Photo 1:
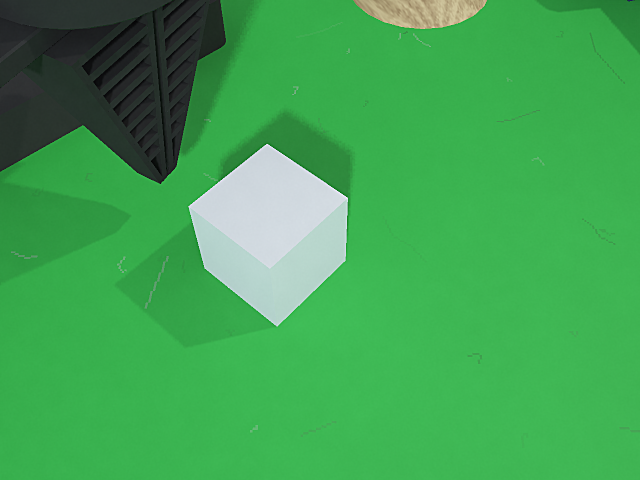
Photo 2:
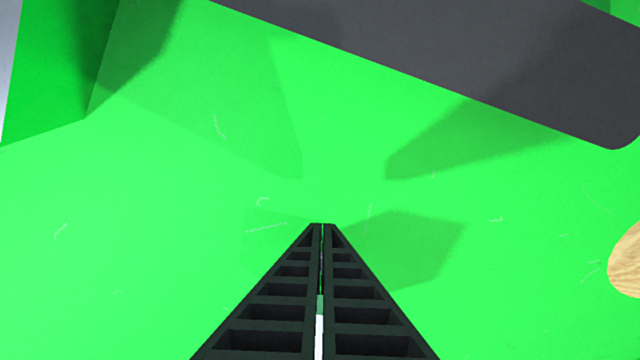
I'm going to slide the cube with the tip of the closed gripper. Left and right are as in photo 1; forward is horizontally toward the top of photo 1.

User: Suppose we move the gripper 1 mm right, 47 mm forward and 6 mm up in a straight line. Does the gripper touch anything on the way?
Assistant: No.
